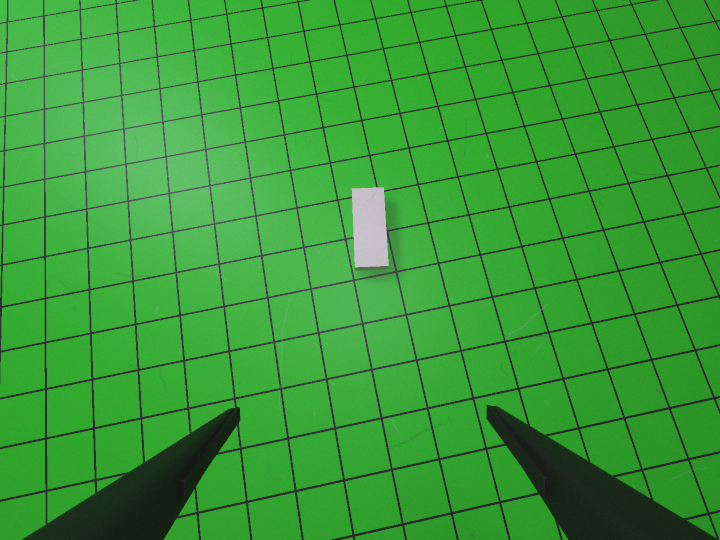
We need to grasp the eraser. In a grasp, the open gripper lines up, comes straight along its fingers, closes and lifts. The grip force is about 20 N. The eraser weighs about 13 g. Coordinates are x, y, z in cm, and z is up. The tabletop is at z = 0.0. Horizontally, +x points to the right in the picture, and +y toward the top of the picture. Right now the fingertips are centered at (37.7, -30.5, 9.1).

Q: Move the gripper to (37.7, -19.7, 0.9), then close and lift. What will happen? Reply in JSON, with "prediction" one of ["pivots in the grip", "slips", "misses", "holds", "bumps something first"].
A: {"prediction": "holds"}
